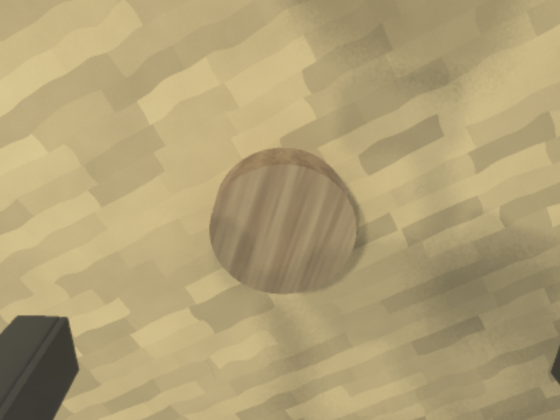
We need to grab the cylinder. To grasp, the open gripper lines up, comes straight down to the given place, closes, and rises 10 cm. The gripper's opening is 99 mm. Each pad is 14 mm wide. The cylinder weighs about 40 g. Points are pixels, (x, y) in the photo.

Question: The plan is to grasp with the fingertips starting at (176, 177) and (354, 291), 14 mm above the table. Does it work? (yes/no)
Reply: yes
